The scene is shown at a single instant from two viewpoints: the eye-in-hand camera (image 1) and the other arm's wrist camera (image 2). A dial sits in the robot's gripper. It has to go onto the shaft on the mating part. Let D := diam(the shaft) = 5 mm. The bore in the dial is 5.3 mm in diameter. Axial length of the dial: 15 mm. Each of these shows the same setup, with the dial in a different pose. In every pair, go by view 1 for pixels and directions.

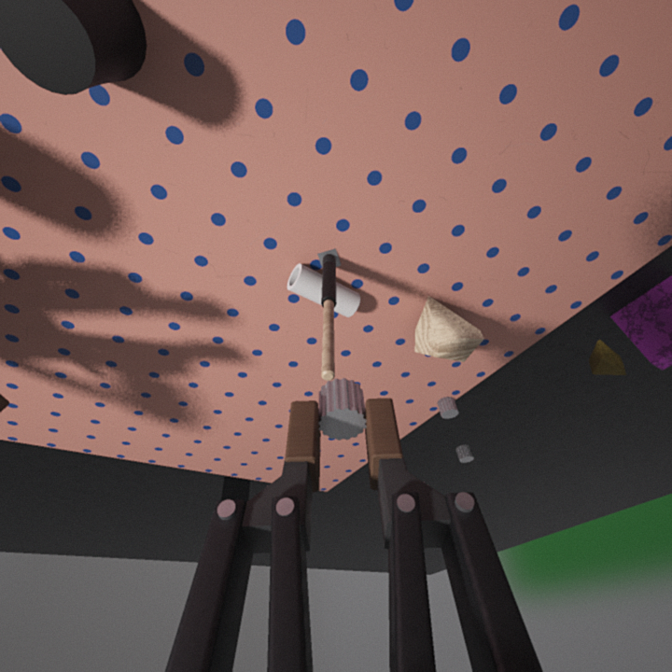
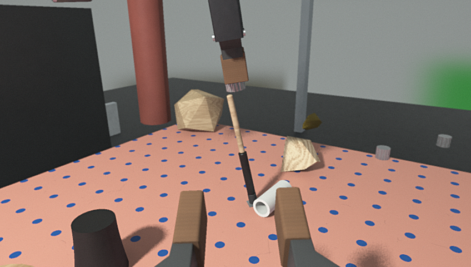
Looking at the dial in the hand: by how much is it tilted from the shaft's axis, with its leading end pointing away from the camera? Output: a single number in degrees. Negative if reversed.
-2
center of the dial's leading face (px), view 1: x=340, y=394
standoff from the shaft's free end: 2.6 mm

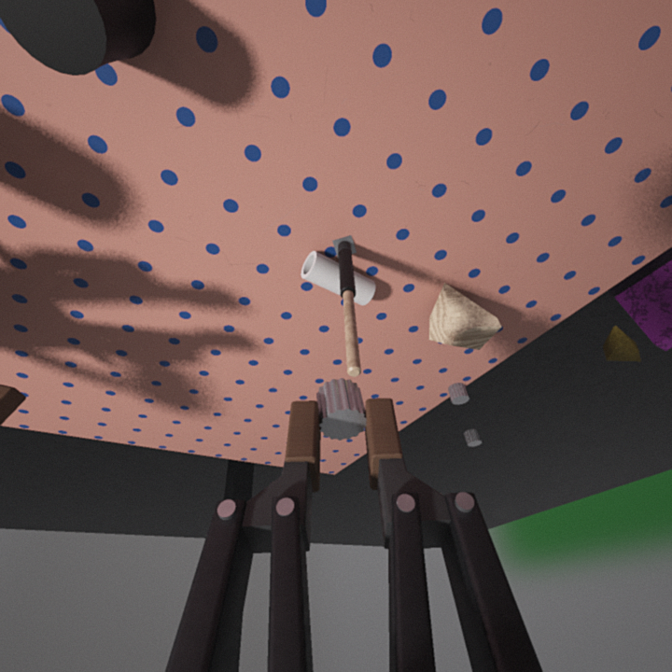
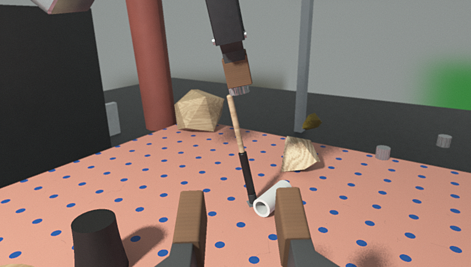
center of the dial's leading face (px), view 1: x=338, y=394
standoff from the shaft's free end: 1.4 mm
